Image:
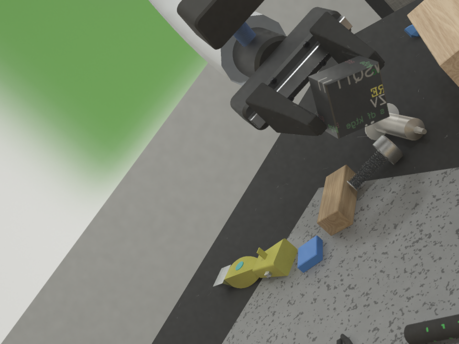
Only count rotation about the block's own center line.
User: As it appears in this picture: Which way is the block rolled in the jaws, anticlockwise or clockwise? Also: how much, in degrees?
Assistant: 27° clockwise
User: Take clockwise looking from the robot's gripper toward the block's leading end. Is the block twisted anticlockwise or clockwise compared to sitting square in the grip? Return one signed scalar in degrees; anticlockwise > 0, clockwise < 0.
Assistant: 27
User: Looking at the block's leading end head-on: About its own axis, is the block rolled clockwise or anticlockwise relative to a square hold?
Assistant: Clockwise
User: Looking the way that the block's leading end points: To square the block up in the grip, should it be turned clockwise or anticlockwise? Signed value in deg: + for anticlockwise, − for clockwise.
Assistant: -27
